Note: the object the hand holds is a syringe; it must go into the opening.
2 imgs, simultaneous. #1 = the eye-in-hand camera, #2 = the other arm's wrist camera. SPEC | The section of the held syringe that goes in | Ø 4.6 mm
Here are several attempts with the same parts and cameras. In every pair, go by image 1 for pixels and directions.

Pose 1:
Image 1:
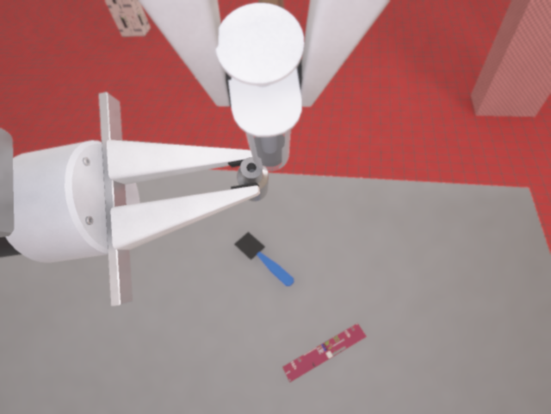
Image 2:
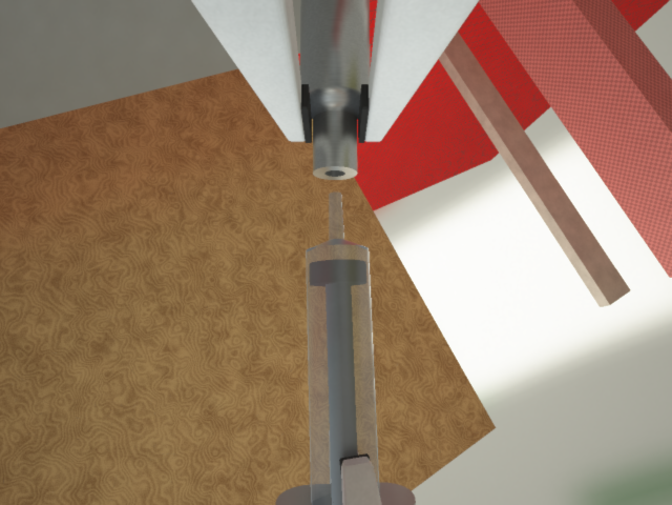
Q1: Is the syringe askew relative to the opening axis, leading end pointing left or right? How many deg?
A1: right, 3°

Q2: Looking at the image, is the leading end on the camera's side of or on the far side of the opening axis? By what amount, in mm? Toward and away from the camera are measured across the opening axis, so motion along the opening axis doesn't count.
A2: far side, 1.1 mm

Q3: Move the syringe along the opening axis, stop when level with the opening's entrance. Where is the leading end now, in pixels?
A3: (271,164)

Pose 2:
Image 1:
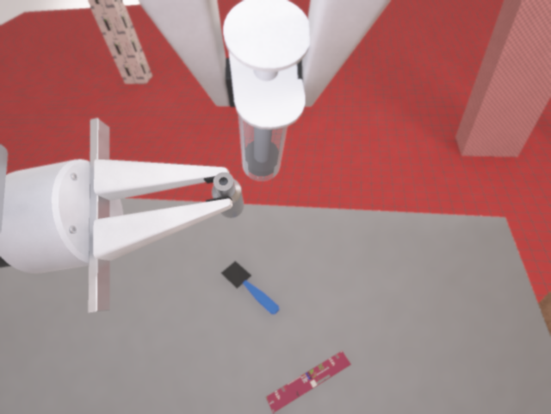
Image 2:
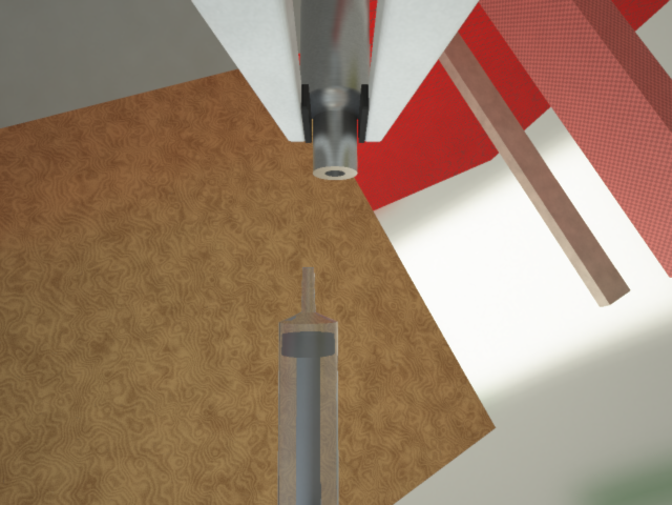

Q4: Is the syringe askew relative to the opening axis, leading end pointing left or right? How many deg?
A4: left, 1°

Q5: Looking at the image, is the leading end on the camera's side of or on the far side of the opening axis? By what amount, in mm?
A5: camera's side, 9.6 mm

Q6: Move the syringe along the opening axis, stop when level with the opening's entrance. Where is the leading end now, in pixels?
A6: (260,190)

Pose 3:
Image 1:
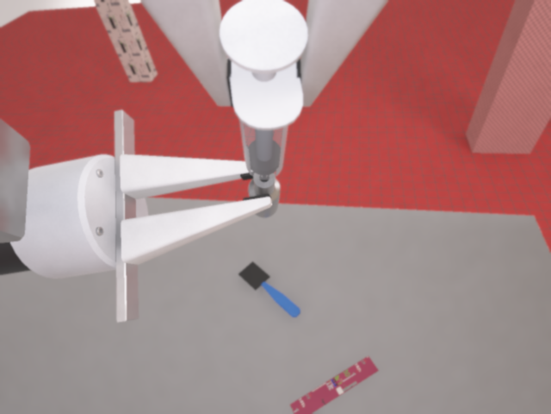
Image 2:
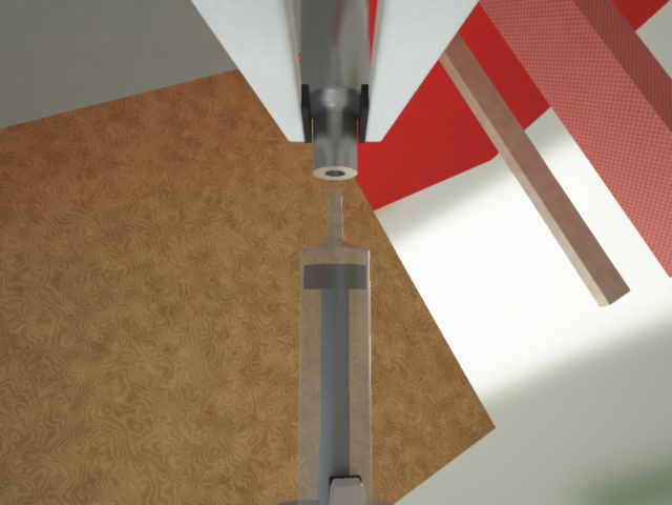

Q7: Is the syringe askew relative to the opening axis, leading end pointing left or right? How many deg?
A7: 0°

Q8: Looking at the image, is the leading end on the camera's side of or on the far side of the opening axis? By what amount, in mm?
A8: 0.0 mm

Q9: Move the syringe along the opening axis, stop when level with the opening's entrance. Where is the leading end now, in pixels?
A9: (264,177)

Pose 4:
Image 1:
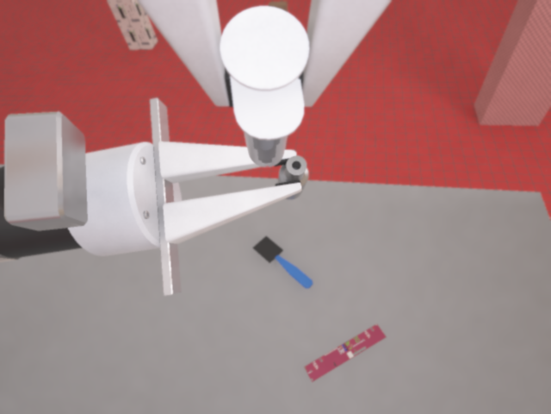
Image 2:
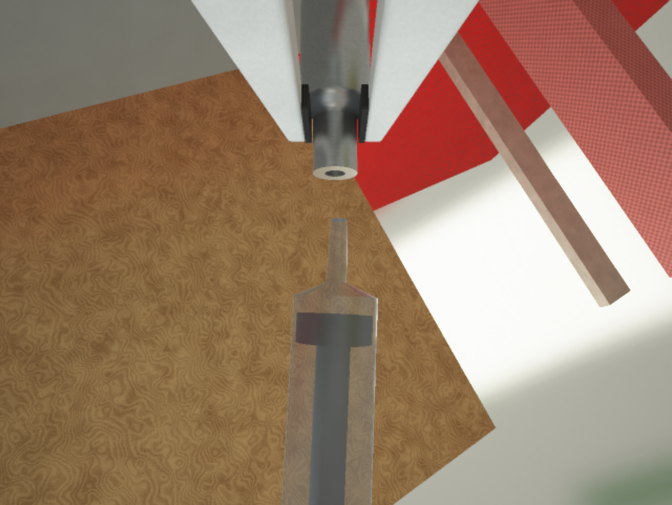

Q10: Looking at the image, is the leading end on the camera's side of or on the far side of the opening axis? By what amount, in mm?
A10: camera's side, 4.0 mm

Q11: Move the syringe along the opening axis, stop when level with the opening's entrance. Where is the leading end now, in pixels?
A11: (266,167)
